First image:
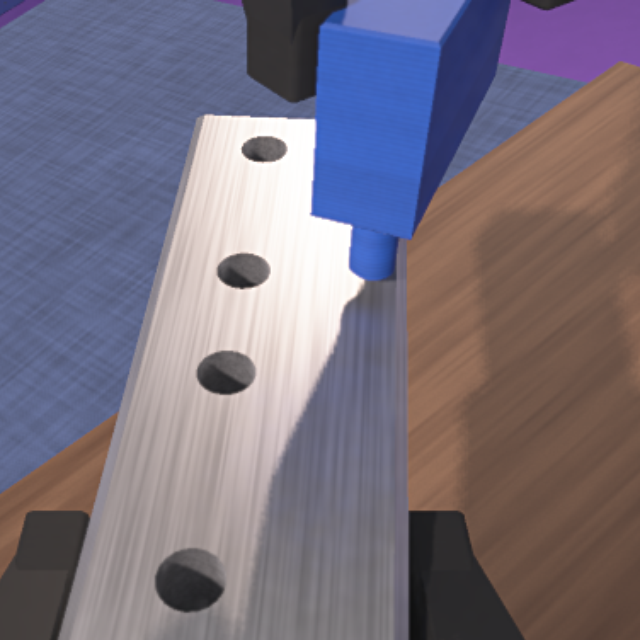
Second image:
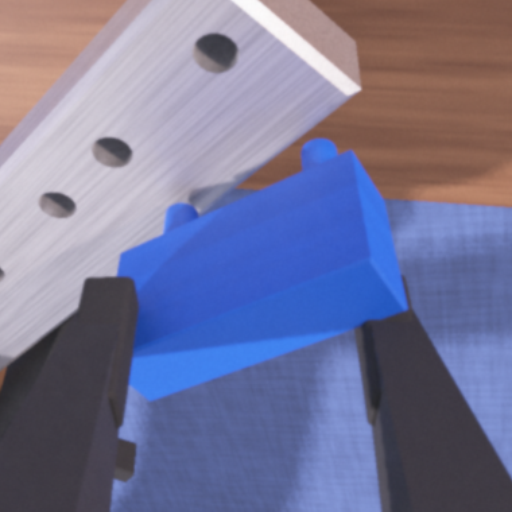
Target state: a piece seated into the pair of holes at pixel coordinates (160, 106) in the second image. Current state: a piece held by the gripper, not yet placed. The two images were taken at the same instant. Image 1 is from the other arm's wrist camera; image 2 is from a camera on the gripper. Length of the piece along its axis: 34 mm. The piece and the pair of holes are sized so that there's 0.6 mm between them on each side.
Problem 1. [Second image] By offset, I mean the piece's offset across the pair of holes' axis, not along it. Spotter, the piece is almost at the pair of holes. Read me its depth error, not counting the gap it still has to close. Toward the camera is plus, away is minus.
-13 mm
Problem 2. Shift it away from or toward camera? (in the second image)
Toward
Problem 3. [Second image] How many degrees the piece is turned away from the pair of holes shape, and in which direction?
17° clockwise
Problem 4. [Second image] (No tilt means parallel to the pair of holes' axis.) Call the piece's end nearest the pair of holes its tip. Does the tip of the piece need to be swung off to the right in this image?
Yes.
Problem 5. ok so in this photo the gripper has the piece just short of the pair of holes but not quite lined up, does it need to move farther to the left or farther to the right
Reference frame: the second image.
farther to the left
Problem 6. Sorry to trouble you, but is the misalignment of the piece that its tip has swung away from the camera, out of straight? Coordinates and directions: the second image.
Yes
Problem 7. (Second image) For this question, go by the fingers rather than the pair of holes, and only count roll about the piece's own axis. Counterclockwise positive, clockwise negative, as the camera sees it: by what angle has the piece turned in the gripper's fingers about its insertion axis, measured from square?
31°
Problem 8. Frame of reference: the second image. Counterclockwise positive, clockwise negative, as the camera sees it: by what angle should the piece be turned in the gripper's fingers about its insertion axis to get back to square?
-31°
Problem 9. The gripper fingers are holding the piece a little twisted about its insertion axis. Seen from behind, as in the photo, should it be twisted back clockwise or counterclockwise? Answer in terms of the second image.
Clockwise
